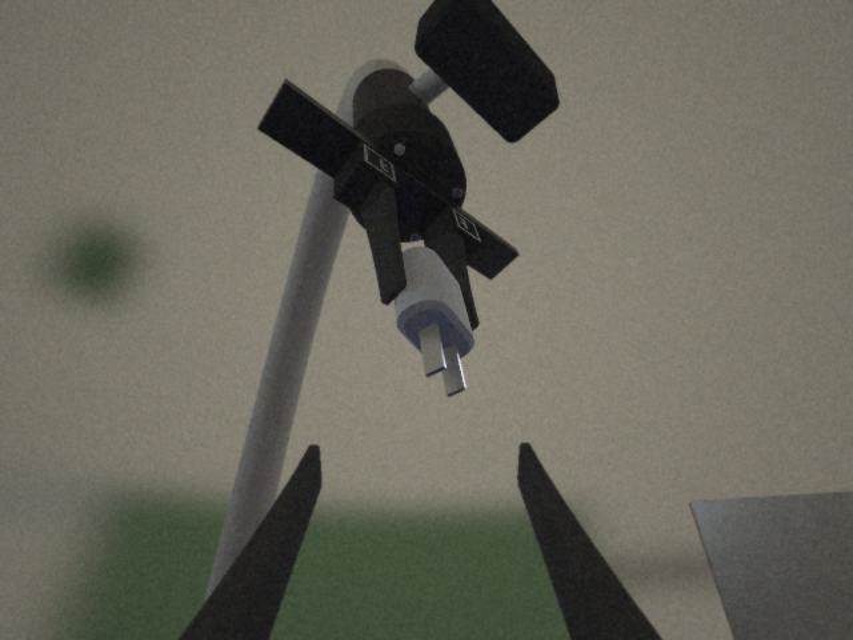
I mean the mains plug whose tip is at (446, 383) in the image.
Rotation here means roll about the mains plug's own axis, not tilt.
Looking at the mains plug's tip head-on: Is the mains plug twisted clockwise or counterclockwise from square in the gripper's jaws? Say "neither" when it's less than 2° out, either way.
Clockwise
